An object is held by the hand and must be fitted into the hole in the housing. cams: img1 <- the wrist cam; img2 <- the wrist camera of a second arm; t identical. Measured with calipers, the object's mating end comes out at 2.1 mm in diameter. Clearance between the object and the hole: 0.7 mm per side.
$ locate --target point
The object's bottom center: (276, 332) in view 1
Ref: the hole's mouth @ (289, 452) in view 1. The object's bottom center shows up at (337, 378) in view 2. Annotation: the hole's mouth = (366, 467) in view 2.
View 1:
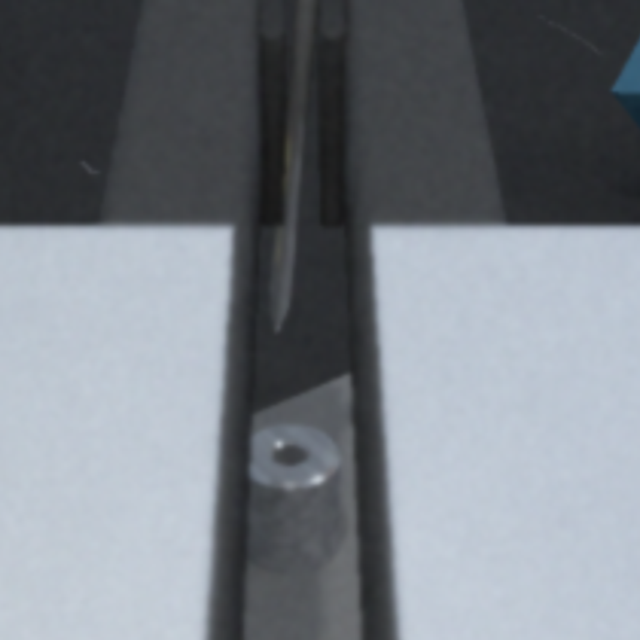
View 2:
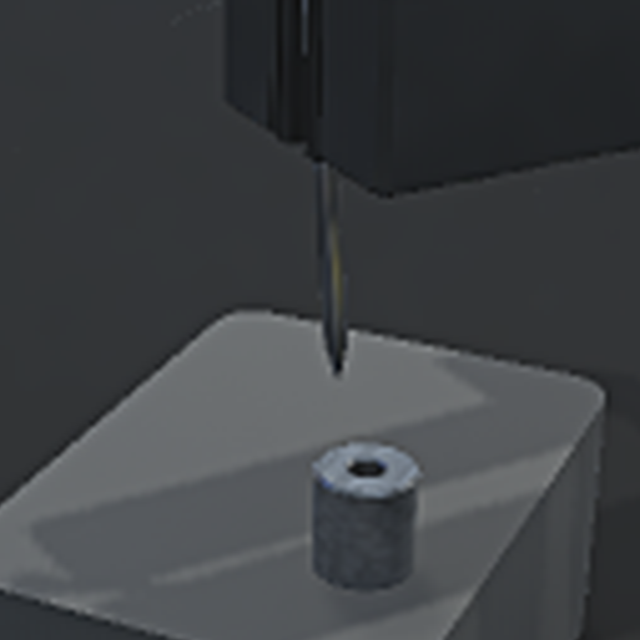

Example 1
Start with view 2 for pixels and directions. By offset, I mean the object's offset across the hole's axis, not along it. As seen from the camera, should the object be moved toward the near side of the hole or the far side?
far

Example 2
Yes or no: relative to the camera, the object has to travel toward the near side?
No

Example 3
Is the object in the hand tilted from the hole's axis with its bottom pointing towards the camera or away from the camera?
Towards
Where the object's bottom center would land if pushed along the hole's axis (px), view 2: (334, 484)

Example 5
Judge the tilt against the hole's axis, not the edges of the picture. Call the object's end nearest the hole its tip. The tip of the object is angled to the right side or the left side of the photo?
It is angled to the right side.

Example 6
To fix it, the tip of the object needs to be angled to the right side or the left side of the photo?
It needs to be angled to the left side.
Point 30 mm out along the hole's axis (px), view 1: (289, 178)
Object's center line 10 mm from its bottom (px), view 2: (331, 272)
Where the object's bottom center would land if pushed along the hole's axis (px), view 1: (276, 426)
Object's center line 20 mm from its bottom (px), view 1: (293, 146)
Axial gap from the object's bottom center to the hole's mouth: 10.8 mm
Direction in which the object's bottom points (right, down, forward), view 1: [-0.09, 0.94, 0.32]
